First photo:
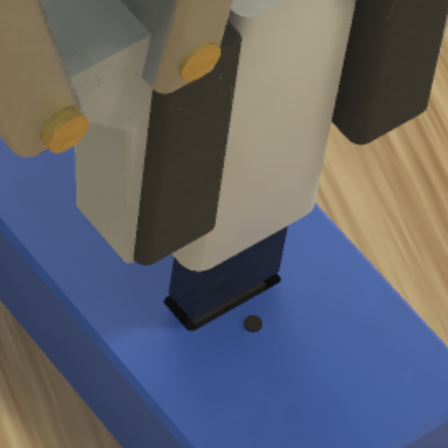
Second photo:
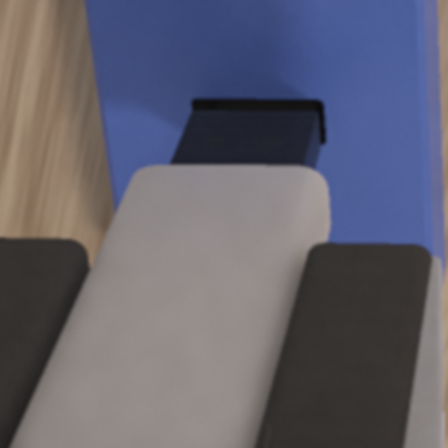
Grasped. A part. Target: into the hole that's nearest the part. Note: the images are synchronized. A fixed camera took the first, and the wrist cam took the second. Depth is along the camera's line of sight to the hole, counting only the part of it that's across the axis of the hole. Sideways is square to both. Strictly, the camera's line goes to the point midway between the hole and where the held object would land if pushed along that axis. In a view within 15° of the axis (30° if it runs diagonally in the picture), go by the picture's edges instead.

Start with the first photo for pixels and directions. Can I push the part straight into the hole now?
Yes. It's lined up and straight, so guide it straight in.
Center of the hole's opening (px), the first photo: [222, 290]
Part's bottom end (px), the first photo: [223, 282]
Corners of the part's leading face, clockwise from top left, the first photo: [167, 293], [255, 244], [280, 272], [191, 321]
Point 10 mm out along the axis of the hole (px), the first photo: [230, 237]
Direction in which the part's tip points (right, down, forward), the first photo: [0.03, 0.59, 0.81]
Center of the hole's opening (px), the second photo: [259, 122]
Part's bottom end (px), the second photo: [256, 130]
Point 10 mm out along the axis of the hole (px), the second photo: [238, 179]
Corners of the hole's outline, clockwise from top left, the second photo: [190, 97], [324, 99], [327, 146], [195, 144]
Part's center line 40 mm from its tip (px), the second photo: [158, 418]
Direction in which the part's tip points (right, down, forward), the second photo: [0.00, -0.45, 0.89]
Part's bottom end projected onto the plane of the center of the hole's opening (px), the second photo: [259, 122]
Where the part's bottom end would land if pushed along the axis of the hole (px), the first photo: [222, 290]
